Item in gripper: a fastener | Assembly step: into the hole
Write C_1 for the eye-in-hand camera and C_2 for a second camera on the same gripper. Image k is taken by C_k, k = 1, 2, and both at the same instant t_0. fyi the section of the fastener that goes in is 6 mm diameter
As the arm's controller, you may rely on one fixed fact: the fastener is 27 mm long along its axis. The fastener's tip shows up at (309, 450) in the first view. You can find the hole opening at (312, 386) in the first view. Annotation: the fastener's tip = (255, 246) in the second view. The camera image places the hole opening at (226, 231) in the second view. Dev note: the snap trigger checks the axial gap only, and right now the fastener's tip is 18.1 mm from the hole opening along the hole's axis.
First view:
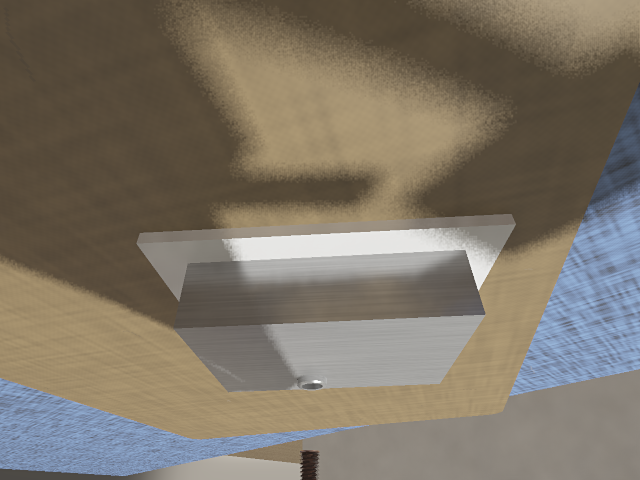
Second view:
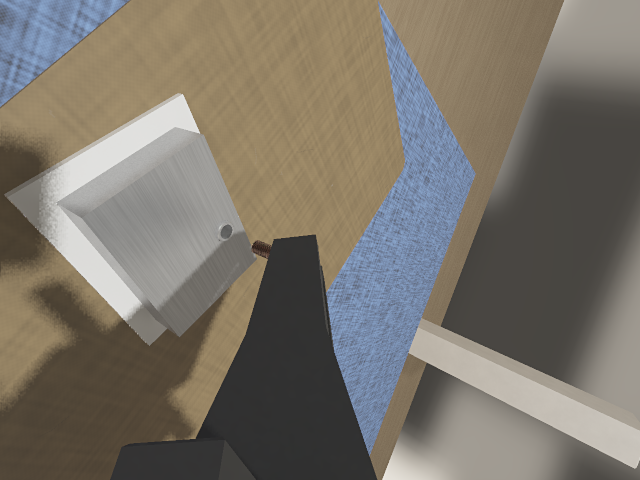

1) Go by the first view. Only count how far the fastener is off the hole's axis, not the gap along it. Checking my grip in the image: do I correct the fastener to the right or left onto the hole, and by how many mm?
Right, 1 mm

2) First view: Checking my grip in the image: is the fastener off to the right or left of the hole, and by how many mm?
Left, 1 mm

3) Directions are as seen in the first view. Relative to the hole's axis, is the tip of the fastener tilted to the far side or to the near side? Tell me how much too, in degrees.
Near side, 3 deg

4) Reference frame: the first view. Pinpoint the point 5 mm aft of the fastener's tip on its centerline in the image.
(309, 471)

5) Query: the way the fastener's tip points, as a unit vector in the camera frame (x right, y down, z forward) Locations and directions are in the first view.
[0.01, -0.83, 0.56]

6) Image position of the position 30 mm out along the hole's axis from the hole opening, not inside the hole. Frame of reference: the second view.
(276, 254)

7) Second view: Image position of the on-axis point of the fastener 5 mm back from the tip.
(264, 250)

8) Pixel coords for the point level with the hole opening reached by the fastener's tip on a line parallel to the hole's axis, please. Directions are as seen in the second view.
(227, 233)

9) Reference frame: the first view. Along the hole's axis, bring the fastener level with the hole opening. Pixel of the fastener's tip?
(309, 386)
